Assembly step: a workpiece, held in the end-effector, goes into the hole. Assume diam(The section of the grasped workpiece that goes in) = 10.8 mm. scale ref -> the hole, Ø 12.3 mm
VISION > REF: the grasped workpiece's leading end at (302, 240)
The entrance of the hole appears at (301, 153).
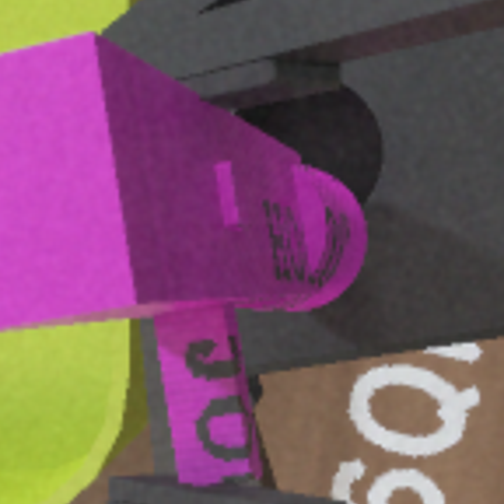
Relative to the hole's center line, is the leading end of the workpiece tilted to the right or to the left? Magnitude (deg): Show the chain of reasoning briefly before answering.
Leading end at (302, 240)
50 mm back along its center line: (51, 192)
If it were straight, that would be at (118, 231)
The difference has a component of 68.0 px to the left
At about 18.94 px/mm, that's 68.0 / 18.94 = 3.6 mm
Its tail end leans asin(3.6 / 50) = 4° that way, so its leading end points to the right
=> right, 4°
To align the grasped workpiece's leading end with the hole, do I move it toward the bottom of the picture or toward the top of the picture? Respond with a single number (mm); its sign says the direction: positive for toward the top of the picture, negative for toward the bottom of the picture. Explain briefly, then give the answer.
Leading end at (302, 240), hole at (301, 153)
Gap along the axis ≈ 2.7 mm
Pushed straight in, it lands at (308, 240)
Its miss has a component of 87.2 px toward the bottom of the picture
Scale that way ≈ 12.98 px/mm
Offset = 87.2 / 12.98 = 6.7 mm
=> 6.7
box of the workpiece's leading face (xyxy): [247, 184, 358, 295]
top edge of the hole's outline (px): (301, 74)
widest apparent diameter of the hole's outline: 161 px
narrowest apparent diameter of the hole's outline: 157 px
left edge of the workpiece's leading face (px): (247, 240)
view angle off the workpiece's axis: 15°
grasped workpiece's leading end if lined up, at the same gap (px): (295, 151)
